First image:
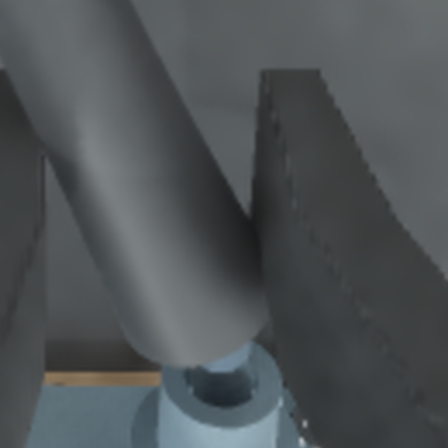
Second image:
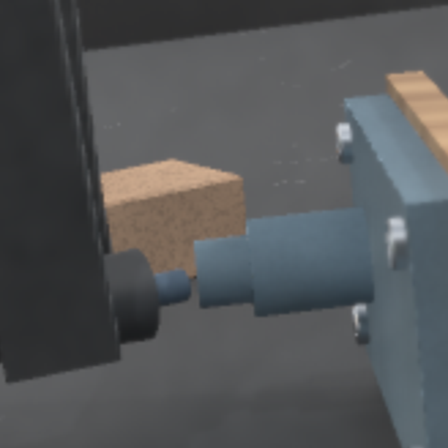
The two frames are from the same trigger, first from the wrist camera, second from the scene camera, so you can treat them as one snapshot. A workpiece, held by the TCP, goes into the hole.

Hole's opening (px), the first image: [221, 377]
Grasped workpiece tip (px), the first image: [224, 348]
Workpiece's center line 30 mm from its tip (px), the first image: [81, 61]
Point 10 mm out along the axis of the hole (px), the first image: [229, 282]
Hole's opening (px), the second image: [196, 275]
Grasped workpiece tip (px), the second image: [184, 284]
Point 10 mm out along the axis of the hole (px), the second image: [120, 284]
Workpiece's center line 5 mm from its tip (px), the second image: [149, 292]
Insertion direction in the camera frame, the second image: [0.98, -0.10, 0.16]
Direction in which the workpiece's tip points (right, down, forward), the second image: [0.85, -0.12, 0.51]
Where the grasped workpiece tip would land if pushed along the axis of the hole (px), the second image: [197, 283]
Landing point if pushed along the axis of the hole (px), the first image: [222, 364]
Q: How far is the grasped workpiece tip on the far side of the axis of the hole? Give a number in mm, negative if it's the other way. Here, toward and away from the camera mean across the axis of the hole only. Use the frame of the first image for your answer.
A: 1.2
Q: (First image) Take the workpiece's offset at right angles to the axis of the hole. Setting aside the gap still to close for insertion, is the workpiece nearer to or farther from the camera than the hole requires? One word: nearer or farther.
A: farther
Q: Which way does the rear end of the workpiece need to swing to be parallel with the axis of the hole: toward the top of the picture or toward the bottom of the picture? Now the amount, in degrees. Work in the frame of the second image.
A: Up, 5 degrees
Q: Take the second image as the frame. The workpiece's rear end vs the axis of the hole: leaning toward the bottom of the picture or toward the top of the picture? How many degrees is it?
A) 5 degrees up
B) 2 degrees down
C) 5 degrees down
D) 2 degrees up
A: C
